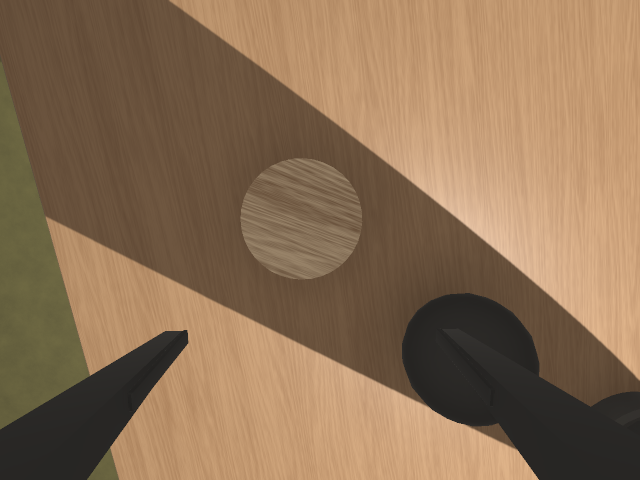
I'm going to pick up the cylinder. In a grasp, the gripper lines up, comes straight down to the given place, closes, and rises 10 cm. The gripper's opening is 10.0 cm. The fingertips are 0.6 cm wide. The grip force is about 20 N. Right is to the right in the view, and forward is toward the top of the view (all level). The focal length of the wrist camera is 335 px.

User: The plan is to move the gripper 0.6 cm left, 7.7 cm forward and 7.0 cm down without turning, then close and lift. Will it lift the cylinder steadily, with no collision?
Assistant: No.

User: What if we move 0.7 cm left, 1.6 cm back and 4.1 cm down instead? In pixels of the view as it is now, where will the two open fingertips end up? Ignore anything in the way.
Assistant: (206, 331) and (394, 330)

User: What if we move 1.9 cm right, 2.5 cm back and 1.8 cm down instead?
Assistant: (246, 369) and (458, 367)
